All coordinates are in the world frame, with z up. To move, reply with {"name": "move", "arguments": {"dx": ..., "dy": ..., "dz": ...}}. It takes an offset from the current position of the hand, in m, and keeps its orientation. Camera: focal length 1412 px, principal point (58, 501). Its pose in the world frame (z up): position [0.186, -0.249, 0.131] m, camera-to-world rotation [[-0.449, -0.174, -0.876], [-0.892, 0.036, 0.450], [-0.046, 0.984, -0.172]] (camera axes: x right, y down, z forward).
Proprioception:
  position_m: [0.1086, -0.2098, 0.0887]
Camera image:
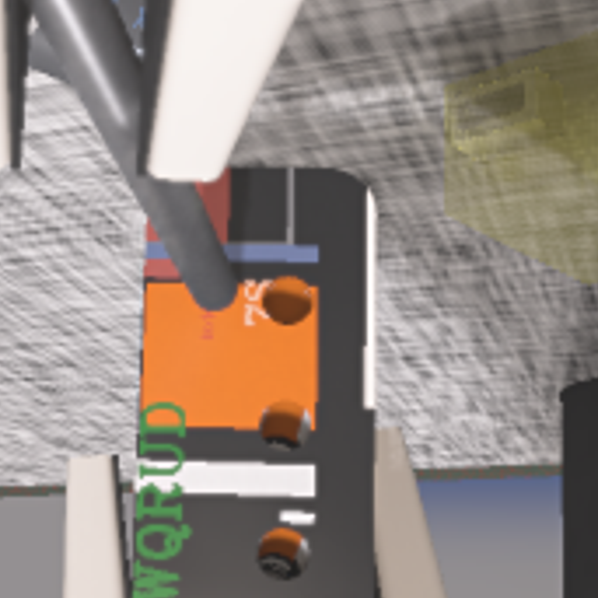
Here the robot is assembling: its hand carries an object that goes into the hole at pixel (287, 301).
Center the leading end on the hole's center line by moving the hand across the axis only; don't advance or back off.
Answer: {"name": "move", "arguments": {"dx": -0.0026, "dy": -0.0066, "dz": 0.0008}}
